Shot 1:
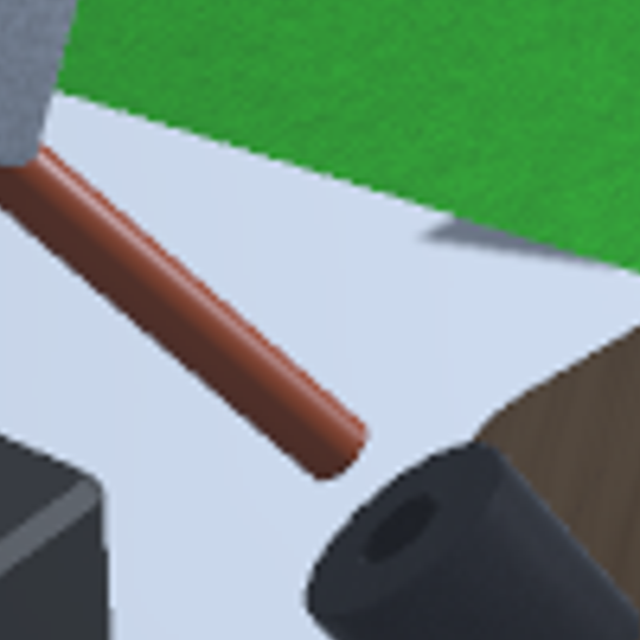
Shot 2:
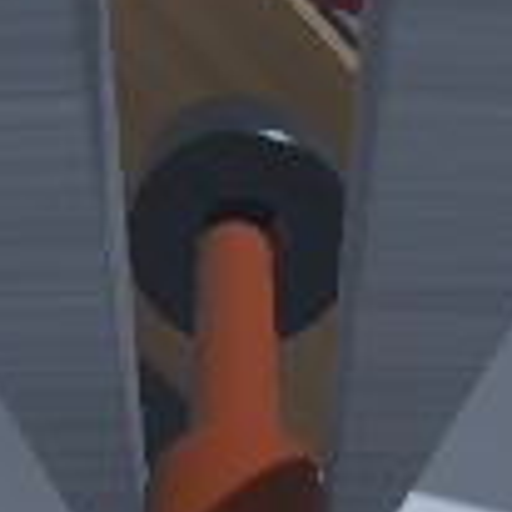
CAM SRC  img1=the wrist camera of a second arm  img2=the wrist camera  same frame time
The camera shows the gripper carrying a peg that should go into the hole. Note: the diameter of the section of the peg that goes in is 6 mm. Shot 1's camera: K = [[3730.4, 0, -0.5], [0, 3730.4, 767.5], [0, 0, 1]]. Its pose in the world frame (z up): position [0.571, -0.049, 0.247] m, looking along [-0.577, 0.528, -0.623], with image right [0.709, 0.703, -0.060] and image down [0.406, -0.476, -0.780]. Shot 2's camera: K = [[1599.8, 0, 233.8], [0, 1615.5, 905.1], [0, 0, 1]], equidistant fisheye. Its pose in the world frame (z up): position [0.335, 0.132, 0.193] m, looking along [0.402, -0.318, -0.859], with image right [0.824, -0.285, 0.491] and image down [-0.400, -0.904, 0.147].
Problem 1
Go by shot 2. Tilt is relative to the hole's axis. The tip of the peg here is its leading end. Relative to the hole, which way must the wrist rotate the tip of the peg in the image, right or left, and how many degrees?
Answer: Left, 1.6 degrees
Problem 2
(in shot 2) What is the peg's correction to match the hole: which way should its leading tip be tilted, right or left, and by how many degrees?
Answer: Left, 1.6 degrees
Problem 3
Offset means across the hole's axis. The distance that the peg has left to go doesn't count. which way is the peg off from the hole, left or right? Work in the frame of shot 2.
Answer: left
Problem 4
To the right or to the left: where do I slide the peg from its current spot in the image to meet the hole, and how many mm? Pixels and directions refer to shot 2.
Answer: To the right, 1 mm
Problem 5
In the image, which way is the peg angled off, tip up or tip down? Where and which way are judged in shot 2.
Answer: Tip up
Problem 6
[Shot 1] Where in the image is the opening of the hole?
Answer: (399, 528)
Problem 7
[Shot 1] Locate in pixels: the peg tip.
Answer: (345, 456)
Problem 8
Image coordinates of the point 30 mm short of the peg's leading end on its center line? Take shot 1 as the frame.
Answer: (73, 220)
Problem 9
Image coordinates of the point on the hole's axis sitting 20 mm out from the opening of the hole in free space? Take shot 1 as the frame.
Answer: (243, 352)
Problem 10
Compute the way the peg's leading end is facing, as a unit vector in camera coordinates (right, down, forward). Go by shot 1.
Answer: [0.74, 0.59, 0.34]
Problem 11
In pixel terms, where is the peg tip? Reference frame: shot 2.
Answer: (234, 252)
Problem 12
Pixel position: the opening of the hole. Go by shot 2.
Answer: (242, 240)
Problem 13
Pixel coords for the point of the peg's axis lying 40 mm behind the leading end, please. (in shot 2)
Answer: (234, 494)
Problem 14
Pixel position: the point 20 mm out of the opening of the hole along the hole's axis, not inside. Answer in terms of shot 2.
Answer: (251, 306)
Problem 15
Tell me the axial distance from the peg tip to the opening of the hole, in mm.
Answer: 7 mm
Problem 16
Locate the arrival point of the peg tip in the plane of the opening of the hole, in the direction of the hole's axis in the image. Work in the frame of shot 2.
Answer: (231, 231)
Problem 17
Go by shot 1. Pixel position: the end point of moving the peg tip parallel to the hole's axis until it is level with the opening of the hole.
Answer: (400, 520)
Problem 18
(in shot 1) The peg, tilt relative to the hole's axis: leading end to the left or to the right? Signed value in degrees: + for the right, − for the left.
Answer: 7.1
